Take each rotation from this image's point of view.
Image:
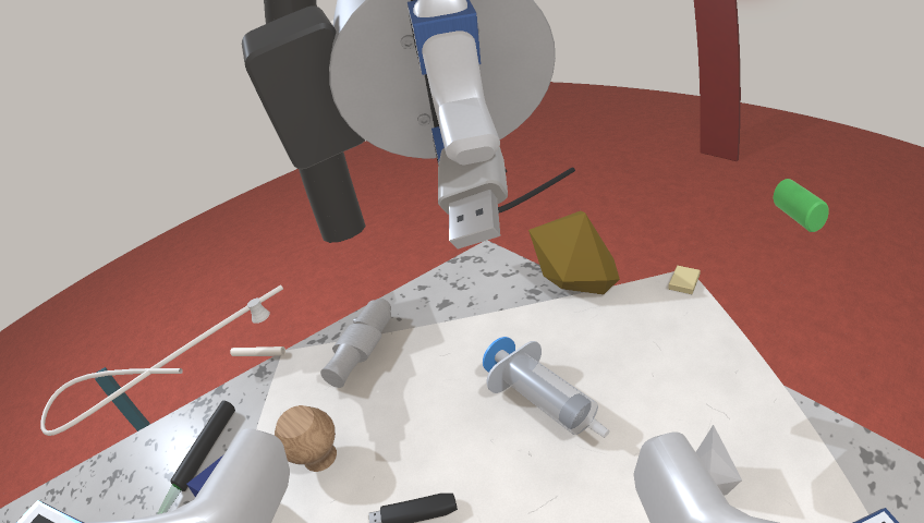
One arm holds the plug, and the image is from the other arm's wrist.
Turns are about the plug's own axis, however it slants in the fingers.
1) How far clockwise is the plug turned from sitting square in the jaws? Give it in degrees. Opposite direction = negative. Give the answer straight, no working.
-22
